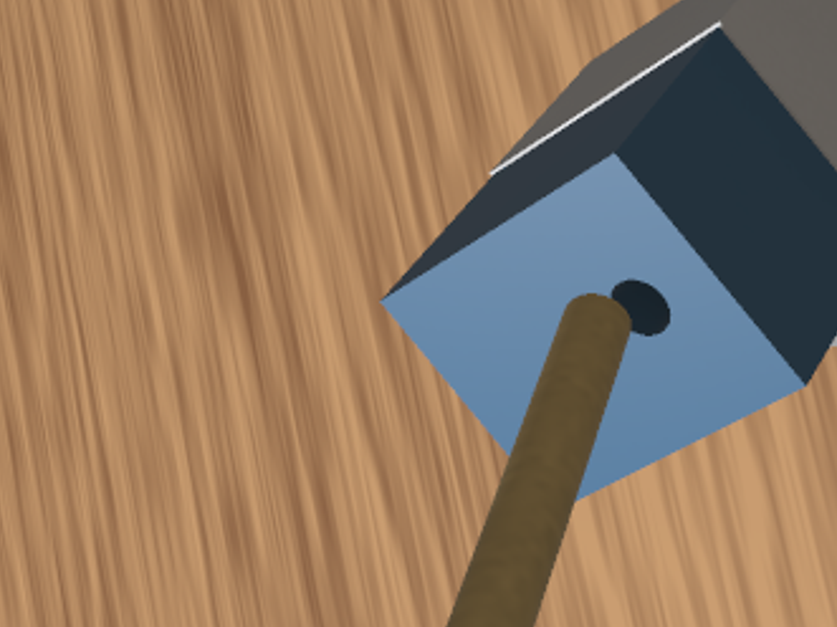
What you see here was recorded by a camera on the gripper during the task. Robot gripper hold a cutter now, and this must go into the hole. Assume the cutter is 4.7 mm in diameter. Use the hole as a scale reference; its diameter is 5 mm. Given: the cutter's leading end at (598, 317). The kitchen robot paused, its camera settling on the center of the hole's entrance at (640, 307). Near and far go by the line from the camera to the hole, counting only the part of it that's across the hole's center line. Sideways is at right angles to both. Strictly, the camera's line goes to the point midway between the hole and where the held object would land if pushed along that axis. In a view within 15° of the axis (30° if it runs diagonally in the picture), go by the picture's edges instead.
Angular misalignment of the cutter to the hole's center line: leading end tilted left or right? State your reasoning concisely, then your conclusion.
Leading end at (598, 317)
20 mm back along its center line: (528, 516)
If it were straight, that would be at (465, 495)
The difference has a component of 63.5 px right
At about 16.6 px/mm, that's 63.5 / 16.6 = 3.8 mm
Its back end leans asin(3.8 / 20) = 11° that way, so its leading end points left
=> Left
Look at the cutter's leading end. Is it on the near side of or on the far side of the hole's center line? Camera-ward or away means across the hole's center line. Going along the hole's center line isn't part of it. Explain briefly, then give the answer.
Leading end at (598, 317), hole at (640, 307)
Gap along the axis ≈ 13.8 mm
Pushed straight in, it lands at (675, 214)
Its miss has a component of 95.9 px to the near side
Scale that way ≈ 10.28 px/mm
Offset = 95.9 / 10.28 = 9.3 mm
=> Near side
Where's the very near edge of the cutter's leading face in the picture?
(611, 299)
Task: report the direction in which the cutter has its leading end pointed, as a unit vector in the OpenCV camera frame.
[0.26, -0.49, 0.83]
